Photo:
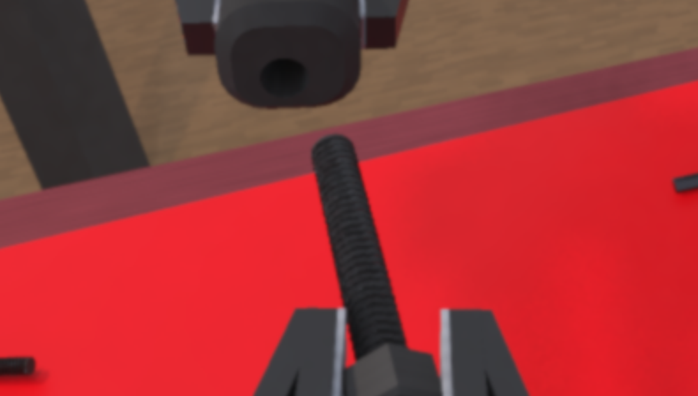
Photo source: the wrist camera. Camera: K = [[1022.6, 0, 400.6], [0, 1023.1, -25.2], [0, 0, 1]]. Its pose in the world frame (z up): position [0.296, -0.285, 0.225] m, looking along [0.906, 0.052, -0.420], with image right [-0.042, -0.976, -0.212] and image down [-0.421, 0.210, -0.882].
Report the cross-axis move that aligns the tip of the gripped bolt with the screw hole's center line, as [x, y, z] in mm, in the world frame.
[-0.5, 5.6, 4.6]
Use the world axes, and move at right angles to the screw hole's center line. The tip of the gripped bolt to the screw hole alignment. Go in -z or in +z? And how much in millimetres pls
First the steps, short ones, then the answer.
Move right ≈ -6.7 mm, along [0.03, -0.96, -0.27]
Move away from the camera ≈ -3.0 mm, along [0.10, 0.27, -0.96]
z: -6.7 × -0.27 + -3.0 × -0.96 = 4.7 mm
So: 4.7 mm +z
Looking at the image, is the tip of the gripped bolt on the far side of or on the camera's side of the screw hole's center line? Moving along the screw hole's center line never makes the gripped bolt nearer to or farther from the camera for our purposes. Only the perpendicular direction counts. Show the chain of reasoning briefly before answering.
Tip at [332, 150], screw hole at [284, 78]
Gap along the axis ≈ 11.7 mm
Pushed straight in, it lands at [331, 95]
Its miss has a component of 17.0 px away from the camera
Scale that way ≈ 5.73 px/mm
Offset = 17.0 / 5.73 = 3.0 mm
So: Far side
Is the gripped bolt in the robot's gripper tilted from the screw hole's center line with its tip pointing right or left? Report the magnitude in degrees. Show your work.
Tip at [332, 150]
30 mm back along its center line: [375, 330]
If it were straight, that would be at [333, 334]
The difference has a component of 42.0 px right
At about 9.35 px/mm, that's 42.0 / 9.35 = 4.5 mm
Its back end leans asin(4.5 / 30) = 9° that way, so its tip points left
So: 9 degrees left
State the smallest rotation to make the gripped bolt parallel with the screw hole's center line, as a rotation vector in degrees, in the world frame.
[1, 2, -8]
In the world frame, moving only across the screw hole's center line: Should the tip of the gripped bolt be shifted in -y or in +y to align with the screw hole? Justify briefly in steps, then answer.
Move right ≈ -6.7 mm, along [0.03, -0.96, -0.27]
Move away from the camera ≈ -3.0 mm, along [0.10, 0.27, -0.96]
y: -6.7 × -0.96 + -3.0 × 0.27 = 5.6 mm
So: +y
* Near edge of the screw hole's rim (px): [284, 58]
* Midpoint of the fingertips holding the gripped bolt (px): [393, 331]
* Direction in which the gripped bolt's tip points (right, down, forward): [-0.21, -0.50, 0.84]
